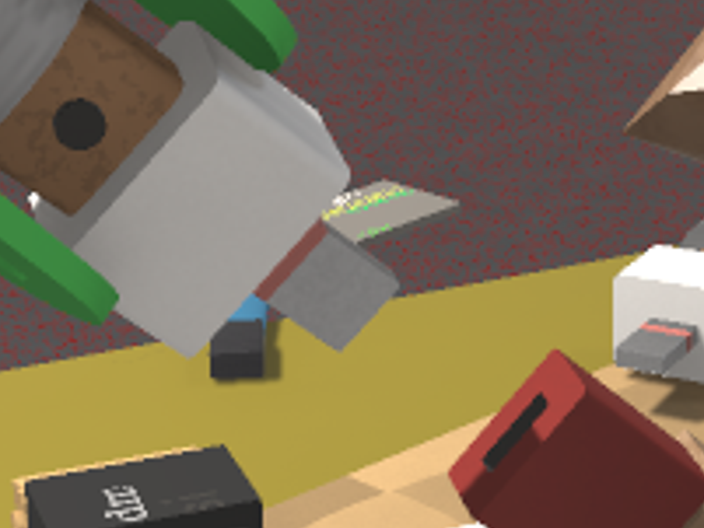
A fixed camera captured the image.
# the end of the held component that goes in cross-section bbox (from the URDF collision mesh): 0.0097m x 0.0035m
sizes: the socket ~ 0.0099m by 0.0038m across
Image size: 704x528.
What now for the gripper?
Tilt the held component's rear end 5° away from the camera, pivoting on its tip. Twist it 3° counterclockwise, as seen from its rear end. Shift the held component 0.9 mm down in the image and 1.1 mm away from the camera. Then slide it straight in.
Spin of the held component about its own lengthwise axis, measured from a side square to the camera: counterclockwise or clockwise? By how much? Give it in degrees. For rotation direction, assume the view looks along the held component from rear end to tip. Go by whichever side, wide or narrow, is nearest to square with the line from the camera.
Clockwise, 14°
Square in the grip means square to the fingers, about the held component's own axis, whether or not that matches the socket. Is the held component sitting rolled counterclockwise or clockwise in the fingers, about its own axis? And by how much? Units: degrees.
Clockwise, 24°
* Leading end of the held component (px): [366, 312]
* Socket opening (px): [515, 432]
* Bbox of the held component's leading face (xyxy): [334, 272, 400, 352]
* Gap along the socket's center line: 22.6 mm
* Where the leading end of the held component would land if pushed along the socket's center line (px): [524, 427]
